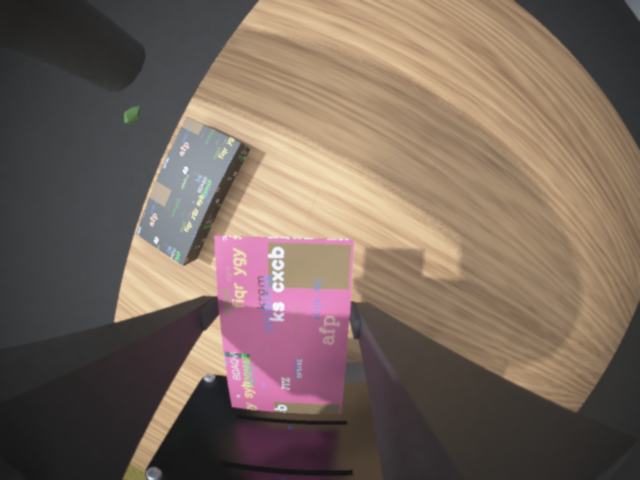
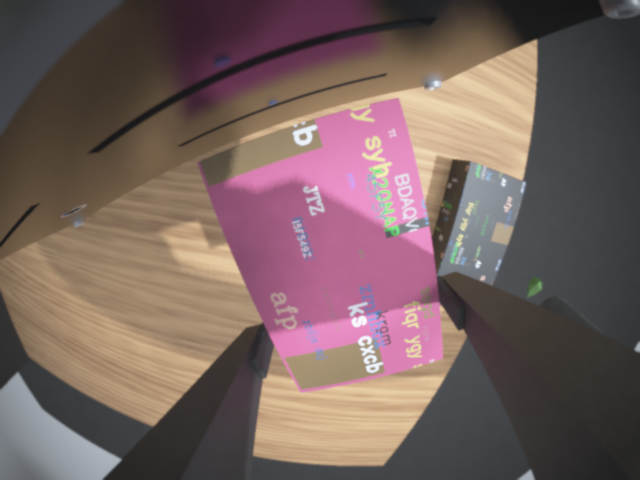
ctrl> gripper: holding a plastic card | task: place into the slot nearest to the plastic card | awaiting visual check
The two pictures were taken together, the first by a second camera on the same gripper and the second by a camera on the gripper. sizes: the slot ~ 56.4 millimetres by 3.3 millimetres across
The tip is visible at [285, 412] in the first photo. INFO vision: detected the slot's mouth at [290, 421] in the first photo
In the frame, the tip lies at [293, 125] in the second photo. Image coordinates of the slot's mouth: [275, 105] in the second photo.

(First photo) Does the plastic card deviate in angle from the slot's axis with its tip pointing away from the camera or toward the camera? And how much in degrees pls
0.0°
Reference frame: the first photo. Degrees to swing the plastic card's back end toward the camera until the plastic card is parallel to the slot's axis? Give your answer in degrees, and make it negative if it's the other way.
0.0
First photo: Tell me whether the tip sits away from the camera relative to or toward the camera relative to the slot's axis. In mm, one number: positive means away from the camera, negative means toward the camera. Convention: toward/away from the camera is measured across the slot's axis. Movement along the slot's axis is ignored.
1.0
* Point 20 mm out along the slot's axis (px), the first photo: [289, 393]
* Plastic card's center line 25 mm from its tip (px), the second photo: [323, 219]
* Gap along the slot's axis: 6.3 mm
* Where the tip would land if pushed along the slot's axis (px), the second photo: [285, 102]
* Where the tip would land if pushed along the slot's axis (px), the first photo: [286, 420]
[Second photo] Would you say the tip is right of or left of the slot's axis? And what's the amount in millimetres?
Right, 2.5 mm
